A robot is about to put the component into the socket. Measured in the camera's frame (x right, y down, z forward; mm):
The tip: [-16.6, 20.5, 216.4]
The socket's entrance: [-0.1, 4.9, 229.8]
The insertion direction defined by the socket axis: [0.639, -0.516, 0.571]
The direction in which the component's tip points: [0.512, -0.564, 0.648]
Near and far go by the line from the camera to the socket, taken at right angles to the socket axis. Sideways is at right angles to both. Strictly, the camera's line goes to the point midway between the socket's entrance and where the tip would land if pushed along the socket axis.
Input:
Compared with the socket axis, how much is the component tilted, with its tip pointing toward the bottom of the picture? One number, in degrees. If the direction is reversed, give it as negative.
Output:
-7

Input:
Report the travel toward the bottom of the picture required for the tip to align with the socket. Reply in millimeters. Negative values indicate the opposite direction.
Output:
-1.7

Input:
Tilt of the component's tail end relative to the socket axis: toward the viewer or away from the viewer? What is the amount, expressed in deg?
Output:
toward, 6°

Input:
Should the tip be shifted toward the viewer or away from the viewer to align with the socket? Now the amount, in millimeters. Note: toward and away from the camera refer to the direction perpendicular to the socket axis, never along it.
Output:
toward, 2.0 mm
